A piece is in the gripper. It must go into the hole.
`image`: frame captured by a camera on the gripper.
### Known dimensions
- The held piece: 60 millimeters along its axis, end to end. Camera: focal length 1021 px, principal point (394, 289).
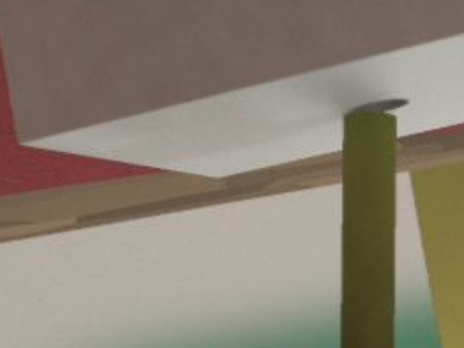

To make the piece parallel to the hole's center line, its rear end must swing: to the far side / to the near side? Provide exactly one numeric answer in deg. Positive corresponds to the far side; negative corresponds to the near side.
0
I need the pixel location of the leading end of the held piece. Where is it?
(369, 116)
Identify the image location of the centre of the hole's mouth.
(378, 107)
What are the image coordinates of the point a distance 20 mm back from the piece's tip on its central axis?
(368, 249)
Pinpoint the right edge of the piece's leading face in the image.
(396, 116)
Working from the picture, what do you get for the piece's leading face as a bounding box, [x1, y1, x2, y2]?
[343, 111, 396, 121]
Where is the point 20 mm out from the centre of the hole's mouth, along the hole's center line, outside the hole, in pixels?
(402, 239)
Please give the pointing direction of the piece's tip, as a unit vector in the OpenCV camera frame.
[0.01, -1.00, 0.01]
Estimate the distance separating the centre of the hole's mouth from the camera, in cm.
15.5 cm
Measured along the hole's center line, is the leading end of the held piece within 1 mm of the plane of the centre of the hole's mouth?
Yes
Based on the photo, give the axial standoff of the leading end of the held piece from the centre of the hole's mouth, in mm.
0.9
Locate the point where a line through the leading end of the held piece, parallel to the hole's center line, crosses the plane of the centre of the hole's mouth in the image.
(368, 110)
